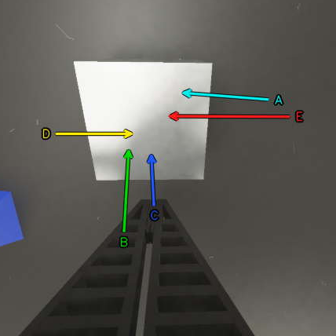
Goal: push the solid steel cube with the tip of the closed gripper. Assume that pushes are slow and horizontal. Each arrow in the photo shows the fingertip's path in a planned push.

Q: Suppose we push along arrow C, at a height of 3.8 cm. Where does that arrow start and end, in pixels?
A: From (153, 204) to (151, 155)

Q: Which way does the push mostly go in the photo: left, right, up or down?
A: up

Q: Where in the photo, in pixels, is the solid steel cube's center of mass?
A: (152, 113)

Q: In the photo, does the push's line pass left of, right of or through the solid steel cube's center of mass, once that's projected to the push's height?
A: Through it

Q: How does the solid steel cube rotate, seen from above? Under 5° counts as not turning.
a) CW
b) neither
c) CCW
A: b
